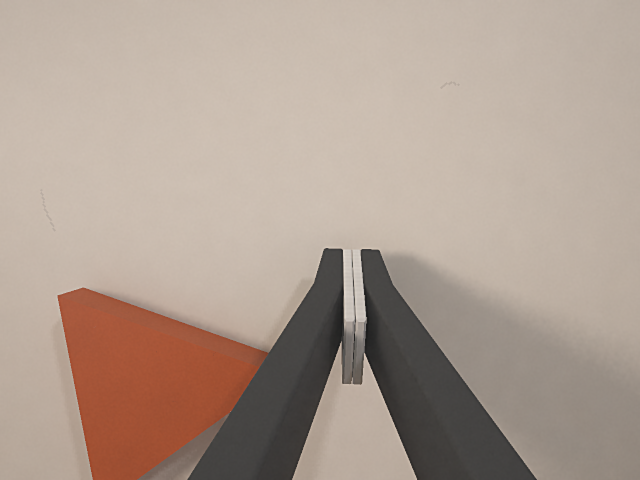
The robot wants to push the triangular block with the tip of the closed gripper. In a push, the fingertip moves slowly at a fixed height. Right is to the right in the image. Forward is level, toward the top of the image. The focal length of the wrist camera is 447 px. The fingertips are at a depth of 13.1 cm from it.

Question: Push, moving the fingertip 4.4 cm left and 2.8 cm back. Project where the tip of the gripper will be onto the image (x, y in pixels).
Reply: (203, 369)

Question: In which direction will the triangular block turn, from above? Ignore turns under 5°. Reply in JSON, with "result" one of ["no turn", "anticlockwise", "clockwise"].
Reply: {"result": "clockwise"}
